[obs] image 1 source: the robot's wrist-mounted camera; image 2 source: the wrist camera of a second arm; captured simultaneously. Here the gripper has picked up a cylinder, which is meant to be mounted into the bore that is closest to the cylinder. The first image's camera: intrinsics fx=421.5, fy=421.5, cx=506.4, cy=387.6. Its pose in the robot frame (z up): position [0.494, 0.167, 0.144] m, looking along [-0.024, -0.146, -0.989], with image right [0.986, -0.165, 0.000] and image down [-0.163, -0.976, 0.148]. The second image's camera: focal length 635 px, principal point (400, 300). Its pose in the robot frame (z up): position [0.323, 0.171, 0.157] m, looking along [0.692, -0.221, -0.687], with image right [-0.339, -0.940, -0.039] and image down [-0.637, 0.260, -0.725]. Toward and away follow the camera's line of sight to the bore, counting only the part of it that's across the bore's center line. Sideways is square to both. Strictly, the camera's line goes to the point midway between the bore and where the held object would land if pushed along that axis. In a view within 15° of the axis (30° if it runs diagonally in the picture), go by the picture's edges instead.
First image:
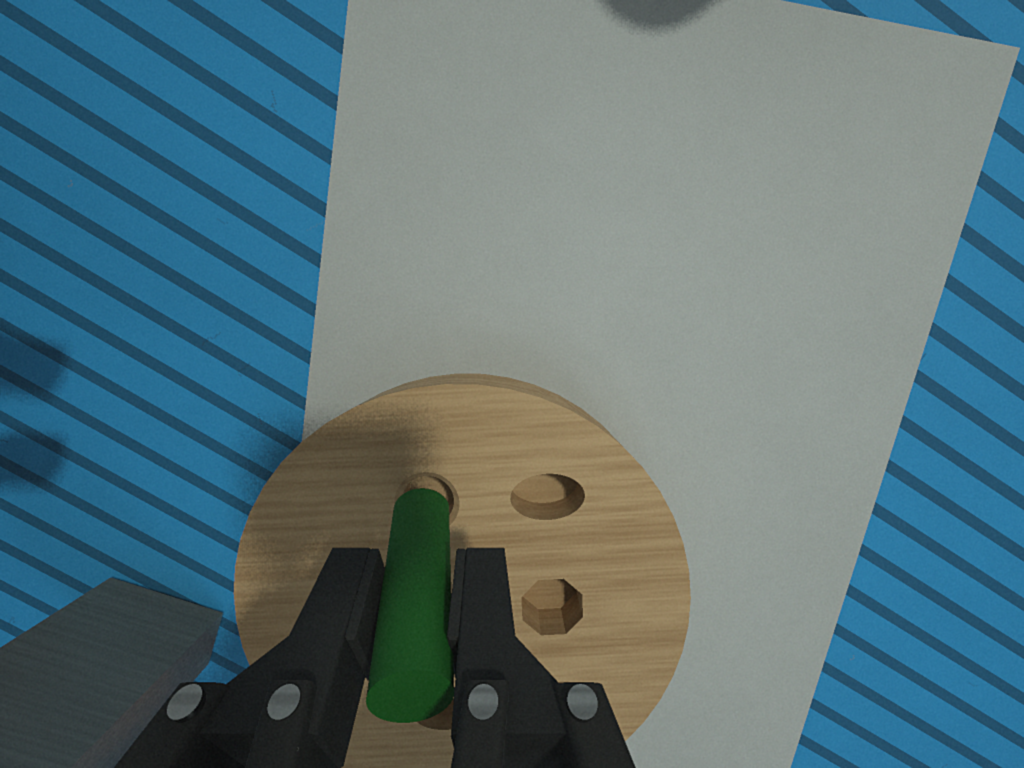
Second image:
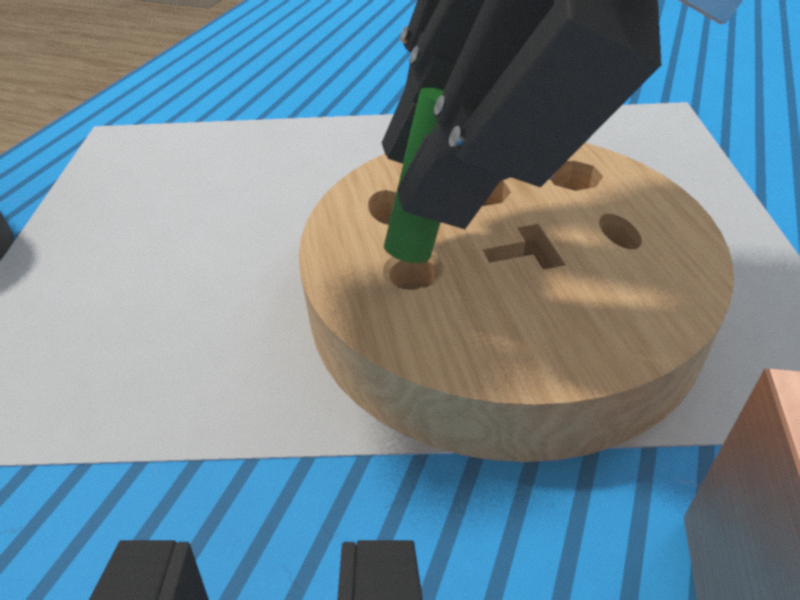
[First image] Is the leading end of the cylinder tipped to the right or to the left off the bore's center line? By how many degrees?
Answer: 14° left
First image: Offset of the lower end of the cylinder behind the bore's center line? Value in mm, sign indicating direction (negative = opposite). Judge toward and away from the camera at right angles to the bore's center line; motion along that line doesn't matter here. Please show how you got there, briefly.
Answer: The first image: leading end at (421, 510), bore at (426, 503)
The second image: leading end at (407, 250), bore at (413, 269)
Let g be the gap along the axis, d the offset away from the first image's camera, and s the offset to the right in the first image
s ≈ -0.6 mm
In the first image it looks 2.1 mm out along the axis: 0.44 g + 0.9 d = 2.1
In the second image it looks 5.8 mm out along the axis: 0.76 g - 0.17 d + 0.63 s = 5.8
Solving: g = 7.8 mm, d = -1.5 mm
=> -1.5
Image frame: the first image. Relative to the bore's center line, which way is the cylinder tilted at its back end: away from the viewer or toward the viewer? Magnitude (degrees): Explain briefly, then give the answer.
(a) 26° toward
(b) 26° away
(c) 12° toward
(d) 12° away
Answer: Leading end at (421, 510)
30 mm back along its center line: (415, 610)
If it were straight, that would be at (391, 575)
The difference has a component of 27.8 px away from the viewer
At about 4.56 px/mm, that's 27.8 / 4.56 = 6.1 mm
Its back end leans asin(6.1 / 30) = 12° that way, so its leading end points toward the viewer
=> d
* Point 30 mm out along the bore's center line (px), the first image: (400, 561)
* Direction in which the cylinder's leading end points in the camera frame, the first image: [-0.14, -0.43, 0.89]
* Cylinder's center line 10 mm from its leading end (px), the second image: (415, 220)
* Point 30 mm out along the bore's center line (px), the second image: (410, 187)
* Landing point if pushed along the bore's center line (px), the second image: (408, 270)
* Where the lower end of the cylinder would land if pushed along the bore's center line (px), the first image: (427, 498)
